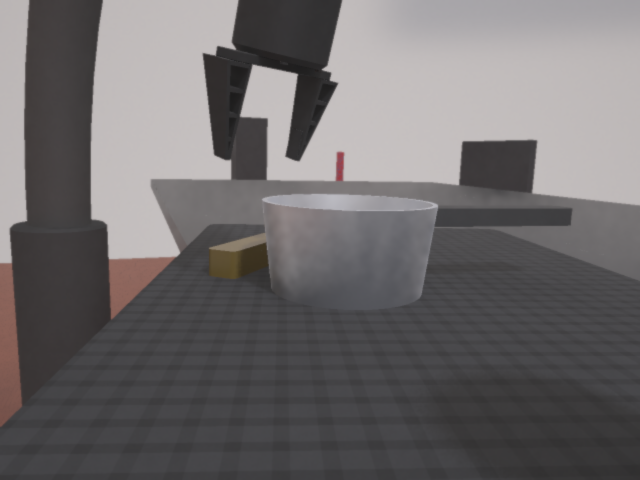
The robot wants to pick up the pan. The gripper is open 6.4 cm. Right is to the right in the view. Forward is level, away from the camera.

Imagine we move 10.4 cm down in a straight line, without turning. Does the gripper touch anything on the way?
Yes
